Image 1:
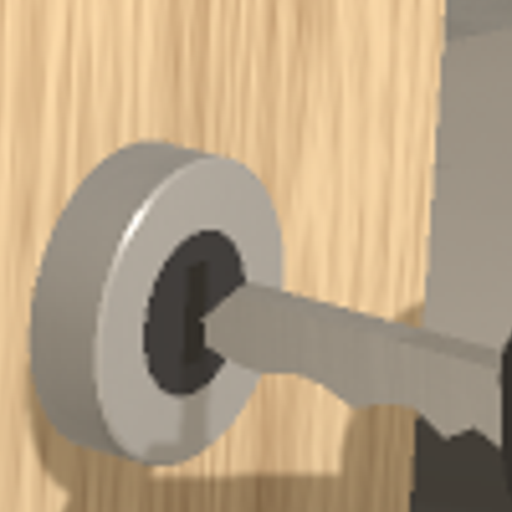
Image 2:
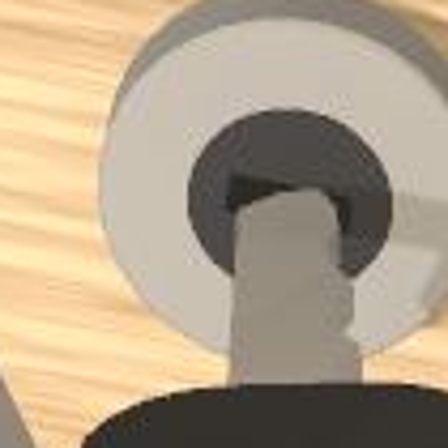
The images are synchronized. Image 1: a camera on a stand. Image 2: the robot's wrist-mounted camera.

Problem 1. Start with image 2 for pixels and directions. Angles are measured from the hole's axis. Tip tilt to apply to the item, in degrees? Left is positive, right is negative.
-2°
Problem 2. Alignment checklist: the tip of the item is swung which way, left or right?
left
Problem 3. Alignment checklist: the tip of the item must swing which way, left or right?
right
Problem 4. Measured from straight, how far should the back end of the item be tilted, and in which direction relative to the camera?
2°, away from the camera
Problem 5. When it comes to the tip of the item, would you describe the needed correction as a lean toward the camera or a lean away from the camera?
Toward
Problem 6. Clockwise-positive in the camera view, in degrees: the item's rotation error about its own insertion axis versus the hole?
-14°
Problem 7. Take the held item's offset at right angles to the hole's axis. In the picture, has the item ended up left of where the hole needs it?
No
